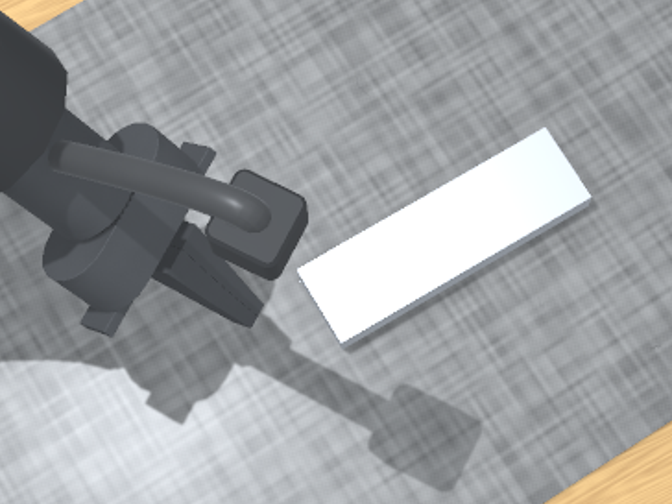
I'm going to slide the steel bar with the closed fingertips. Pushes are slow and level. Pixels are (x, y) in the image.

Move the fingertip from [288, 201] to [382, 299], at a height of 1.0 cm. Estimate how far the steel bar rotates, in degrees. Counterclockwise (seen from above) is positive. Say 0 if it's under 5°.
25
